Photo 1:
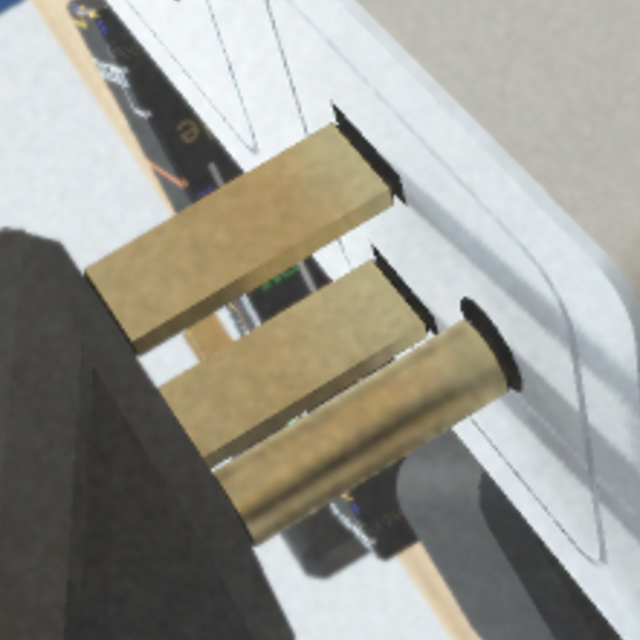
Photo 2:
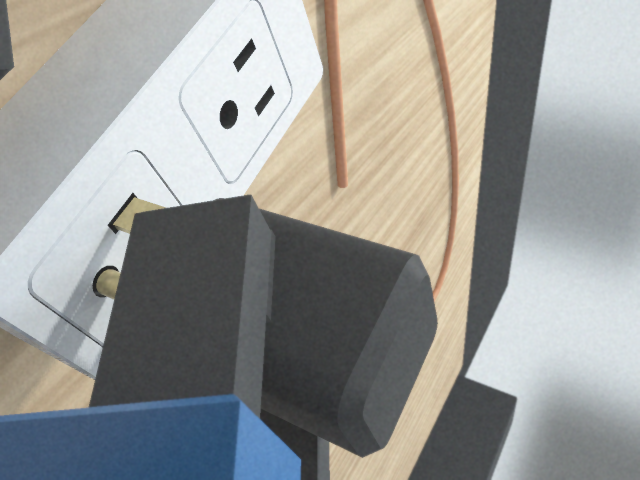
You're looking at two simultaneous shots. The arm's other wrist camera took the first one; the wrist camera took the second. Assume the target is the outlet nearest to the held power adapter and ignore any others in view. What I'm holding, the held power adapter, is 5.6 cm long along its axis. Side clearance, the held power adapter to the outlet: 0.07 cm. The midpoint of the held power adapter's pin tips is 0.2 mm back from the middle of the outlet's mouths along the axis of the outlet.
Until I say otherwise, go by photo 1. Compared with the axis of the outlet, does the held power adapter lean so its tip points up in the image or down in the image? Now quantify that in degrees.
0 deg
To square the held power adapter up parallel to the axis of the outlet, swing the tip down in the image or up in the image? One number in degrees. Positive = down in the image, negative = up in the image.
0
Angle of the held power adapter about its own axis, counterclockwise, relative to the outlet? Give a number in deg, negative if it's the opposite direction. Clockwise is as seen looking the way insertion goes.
-1
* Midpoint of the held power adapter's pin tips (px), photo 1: (433, 285)
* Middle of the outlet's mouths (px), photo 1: (434, 279)
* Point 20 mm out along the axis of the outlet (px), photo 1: (132, 460)
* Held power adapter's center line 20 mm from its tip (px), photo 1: (132, 467)
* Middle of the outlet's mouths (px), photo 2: (125, 255)
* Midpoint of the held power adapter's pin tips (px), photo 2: (125, 255)
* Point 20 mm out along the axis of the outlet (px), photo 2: (209, 287)
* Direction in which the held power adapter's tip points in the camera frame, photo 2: [-0.85, -0.26, 0.45]
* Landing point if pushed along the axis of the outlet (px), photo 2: (124, 254)
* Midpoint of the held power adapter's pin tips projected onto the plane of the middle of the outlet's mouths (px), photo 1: (436, 283)
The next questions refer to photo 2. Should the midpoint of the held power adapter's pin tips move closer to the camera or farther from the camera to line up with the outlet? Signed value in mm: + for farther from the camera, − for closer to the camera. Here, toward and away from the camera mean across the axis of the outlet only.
0.3
